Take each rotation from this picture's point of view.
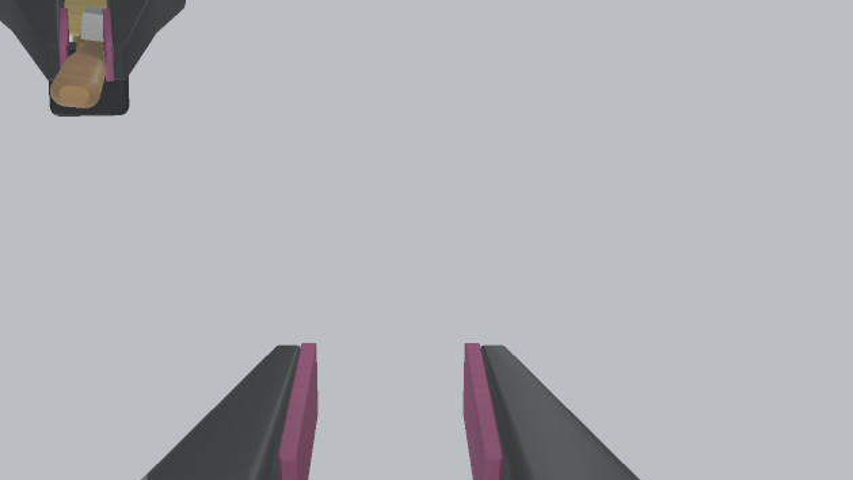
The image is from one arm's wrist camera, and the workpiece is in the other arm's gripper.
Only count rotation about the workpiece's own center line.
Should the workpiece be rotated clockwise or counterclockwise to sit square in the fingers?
counterclockwise

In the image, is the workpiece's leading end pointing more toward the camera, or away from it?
toward
